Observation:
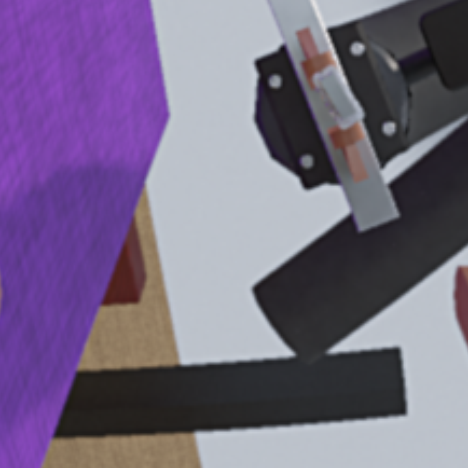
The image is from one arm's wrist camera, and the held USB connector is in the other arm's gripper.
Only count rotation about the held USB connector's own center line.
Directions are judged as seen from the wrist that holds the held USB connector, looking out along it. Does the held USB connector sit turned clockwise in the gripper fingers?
Yes
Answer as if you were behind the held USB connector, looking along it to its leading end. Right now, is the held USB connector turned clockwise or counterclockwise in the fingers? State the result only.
Clockwise
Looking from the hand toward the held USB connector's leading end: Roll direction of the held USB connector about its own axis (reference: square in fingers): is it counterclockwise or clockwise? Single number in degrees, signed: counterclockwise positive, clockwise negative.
-10
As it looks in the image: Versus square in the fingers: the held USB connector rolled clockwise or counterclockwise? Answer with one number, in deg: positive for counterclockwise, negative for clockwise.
10
